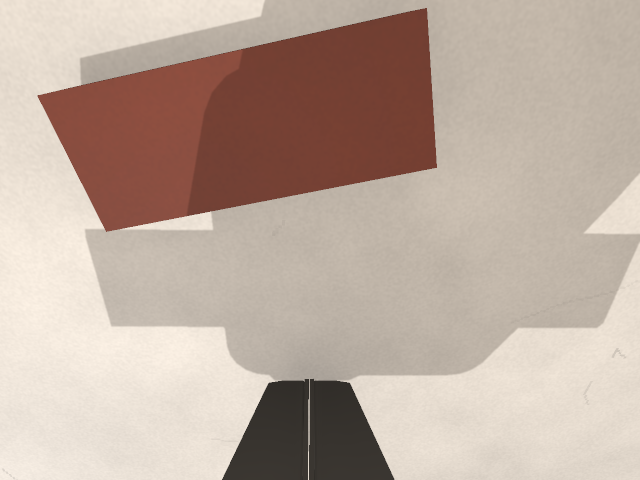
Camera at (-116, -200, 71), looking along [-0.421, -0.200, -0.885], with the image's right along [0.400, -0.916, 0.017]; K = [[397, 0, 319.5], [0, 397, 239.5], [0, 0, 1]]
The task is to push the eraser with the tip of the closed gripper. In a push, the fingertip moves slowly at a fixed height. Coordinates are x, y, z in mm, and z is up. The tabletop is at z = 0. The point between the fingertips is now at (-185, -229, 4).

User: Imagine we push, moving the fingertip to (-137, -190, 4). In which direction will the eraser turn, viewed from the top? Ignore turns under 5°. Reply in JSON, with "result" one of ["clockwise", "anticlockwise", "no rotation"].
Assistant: {"result": "clockwise"}

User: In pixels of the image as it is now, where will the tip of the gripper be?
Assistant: (203, 136)

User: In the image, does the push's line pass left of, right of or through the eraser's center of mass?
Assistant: Left of it

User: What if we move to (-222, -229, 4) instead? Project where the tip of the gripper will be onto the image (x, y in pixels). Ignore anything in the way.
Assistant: (257, 476)
